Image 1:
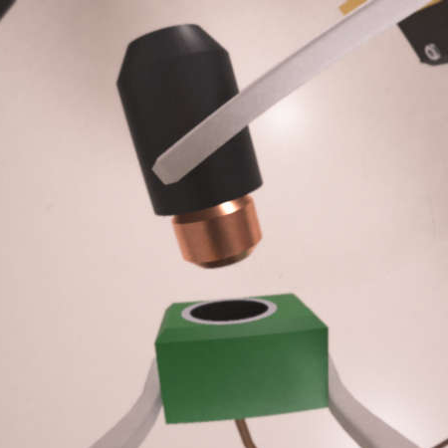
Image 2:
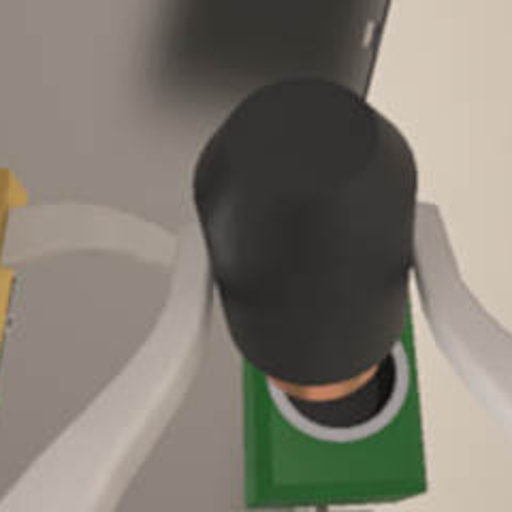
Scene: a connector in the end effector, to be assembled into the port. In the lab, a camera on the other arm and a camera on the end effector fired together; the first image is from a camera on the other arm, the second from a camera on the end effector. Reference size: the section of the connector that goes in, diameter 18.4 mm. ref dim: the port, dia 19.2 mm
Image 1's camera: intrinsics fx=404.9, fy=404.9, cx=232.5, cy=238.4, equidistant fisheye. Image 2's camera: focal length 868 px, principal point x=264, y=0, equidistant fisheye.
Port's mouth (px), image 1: x=229, y=309
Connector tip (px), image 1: x=225, y=256
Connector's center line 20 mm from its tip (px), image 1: x=200, y=169
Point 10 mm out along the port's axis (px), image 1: x=226, y=269
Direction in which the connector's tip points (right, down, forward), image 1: [0.26, 0.92, 0.29]
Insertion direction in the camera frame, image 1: [0.07, 0.99, 0.10]
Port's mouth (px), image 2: x=338, y=371
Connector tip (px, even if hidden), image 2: x=319, y=350
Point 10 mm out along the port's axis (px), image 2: x=351, y=357
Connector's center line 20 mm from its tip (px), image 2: x=314, y=282
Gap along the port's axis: 13.9 mm
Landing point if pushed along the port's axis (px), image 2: x=305, y=371
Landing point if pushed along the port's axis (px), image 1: x=229, y=316

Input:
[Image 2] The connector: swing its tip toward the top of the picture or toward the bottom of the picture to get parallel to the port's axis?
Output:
Up

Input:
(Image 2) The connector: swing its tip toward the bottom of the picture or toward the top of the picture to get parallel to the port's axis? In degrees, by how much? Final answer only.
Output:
Up, 11.5 degrees

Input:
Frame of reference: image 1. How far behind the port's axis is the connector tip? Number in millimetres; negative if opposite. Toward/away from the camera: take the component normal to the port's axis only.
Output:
-5.4
